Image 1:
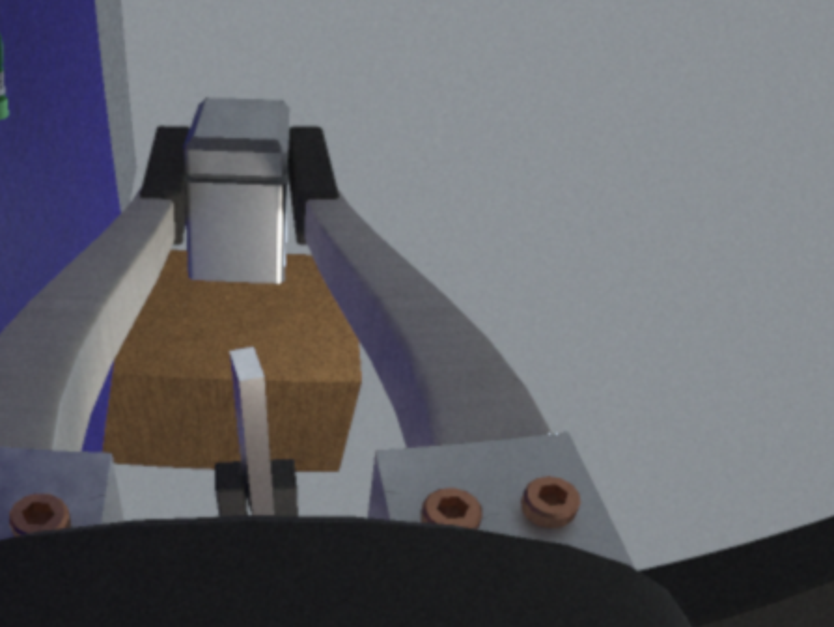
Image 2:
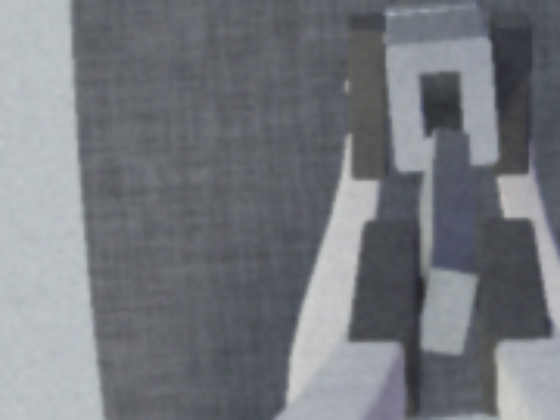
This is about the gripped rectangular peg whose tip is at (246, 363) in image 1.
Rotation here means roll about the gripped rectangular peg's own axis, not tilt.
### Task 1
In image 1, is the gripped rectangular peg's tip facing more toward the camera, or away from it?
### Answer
toward
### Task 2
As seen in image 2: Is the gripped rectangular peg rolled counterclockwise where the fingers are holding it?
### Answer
no
